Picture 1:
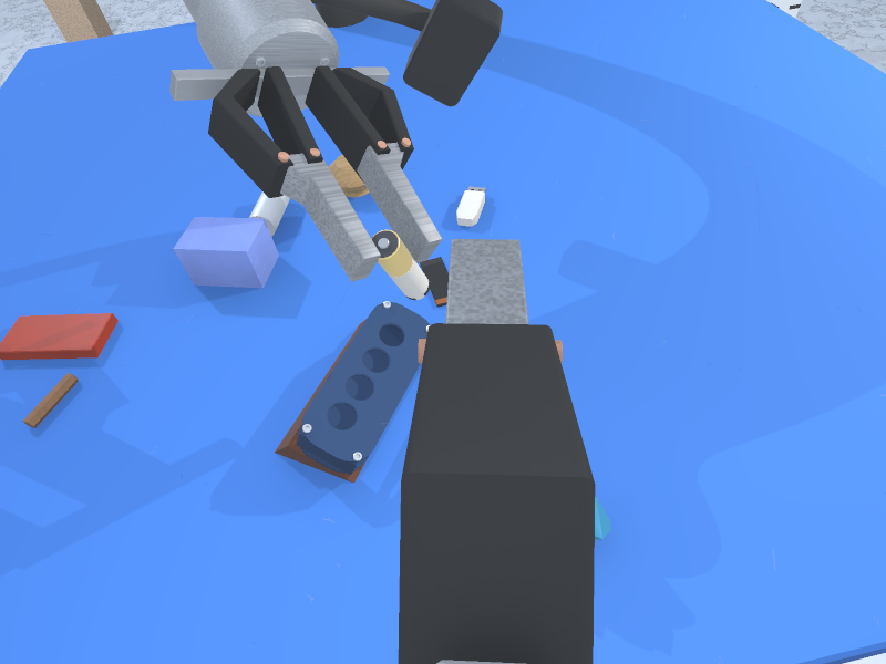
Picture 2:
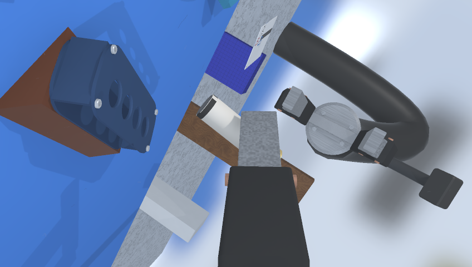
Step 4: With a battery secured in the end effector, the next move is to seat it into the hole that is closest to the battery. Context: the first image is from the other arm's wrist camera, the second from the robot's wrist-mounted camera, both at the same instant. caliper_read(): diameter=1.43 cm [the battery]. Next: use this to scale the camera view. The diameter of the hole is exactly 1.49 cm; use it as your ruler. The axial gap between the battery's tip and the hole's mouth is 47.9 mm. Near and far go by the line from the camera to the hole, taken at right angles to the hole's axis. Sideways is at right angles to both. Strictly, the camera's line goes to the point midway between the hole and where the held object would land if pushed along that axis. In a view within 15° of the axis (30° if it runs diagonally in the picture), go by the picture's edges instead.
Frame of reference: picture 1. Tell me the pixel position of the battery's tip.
(416, 287)

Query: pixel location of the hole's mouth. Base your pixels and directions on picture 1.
(392, 334)

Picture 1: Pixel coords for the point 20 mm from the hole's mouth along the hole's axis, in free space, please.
(400, 317)

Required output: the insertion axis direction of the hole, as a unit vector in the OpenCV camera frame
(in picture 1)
[-0.31, 0.48, 0.82]

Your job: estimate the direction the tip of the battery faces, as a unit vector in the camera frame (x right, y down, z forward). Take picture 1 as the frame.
[0.24, 0.30, 0.92]

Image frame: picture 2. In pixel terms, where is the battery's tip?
(204, 104)

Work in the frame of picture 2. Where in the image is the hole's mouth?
(115, 94)

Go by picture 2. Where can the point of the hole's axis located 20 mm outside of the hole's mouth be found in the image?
(152, 99)

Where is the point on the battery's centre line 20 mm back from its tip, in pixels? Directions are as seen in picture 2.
(233, 127)

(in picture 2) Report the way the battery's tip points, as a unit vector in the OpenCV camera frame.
[-0.75, -0.60, -0.25]

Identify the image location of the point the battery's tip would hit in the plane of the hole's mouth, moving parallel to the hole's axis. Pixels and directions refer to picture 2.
(114, 91)

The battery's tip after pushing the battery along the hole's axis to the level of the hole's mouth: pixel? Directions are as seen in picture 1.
(394, 332)

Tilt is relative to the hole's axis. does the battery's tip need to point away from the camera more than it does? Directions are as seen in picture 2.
yes

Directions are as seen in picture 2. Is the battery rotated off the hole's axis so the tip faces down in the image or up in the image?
Up

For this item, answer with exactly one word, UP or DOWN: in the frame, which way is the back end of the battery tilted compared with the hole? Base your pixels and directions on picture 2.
DOWN

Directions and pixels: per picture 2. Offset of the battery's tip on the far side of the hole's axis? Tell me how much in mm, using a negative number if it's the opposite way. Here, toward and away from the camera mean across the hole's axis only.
-2.1

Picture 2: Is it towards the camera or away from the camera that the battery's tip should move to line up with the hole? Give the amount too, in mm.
Away, 2.1 mm

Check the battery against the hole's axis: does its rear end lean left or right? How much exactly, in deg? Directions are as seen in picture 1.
Left, 25°

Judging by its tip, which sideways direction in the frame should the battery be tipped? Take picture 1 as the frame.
Left
